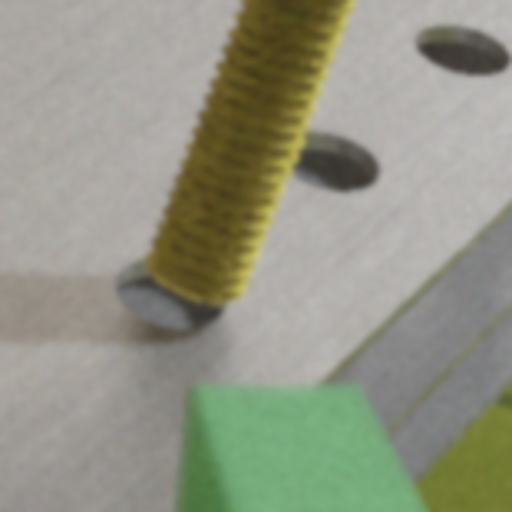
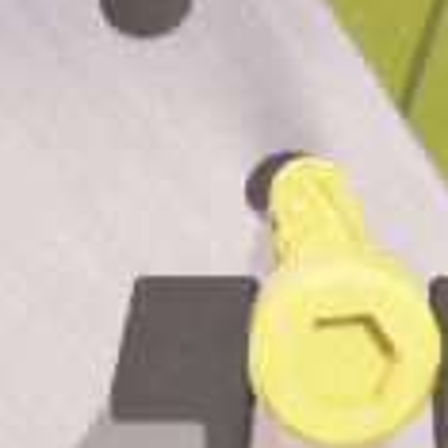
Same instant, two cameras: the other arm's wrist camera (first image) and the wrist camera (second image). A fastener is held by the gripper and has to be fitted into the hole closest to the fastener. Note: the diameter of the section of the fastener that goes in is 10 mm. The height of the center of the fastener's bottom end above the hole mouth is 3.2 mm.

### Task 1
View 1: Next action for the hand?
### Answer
Tilt the fastener's tail end 8 degrees to the left and 14 degrees toward the viewer, pivoting on its leading end. Move the fastener 2 mm to the left and 2 mm away from the viewer. Then guide it straight in.

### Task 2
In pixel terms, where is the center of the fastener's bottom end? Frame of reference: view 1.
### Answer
(193, 279)

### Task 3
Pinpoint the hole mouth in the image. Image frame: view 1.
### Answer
(170, 292)

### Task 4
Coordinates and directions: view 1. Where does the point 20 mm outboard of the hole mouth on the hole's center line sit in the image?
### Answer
(207, 117)

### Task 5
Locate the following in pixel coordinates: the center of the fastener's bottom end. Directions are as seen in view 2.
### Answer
(308, 194)

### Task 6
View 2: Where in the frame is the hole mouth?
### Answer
(286, 189)

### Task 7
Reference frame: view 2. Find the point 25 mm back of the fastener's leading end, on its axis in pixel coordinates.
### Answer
(321, 251)

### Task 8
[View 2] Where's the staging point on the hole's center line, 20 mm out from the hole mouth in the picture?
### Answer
(316, 270)

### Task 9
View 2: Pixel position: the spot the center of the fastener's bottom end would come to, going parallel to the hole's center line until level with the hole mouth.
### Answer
(304, 182)

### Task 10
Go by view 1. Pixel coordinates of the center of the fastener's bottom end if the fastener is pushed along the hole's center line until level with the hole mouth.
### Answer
(188, 306)
